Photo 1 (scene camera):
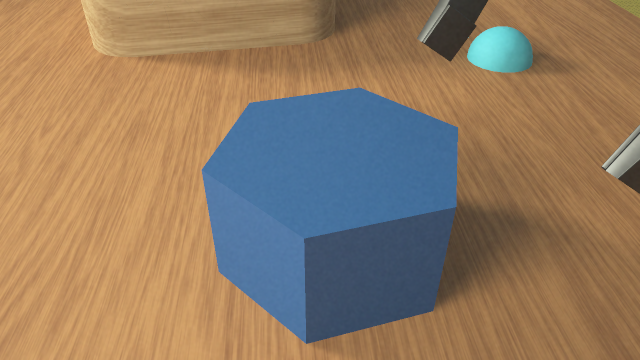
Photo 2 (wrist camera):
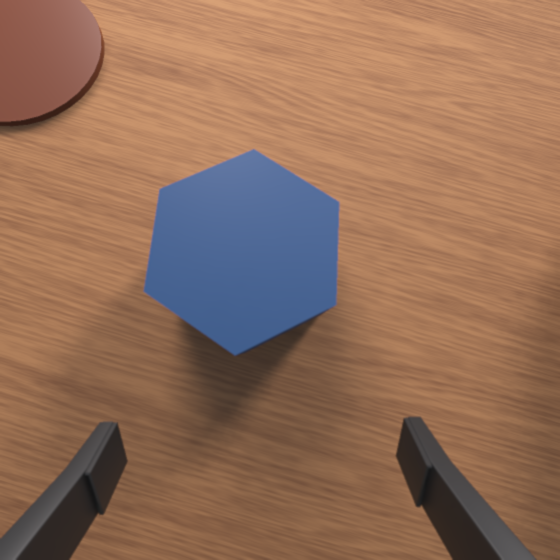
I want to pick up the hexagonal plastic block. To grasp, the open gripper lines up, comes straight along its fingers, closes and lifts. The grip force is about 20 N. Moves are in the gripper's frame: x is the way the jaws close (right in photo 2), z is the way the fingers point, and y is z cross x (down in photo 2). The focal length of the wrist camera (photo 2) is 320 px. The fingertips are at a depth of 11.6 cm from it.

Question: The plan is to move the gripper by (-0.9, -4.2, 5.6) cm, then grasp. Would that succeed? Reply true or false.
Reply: true
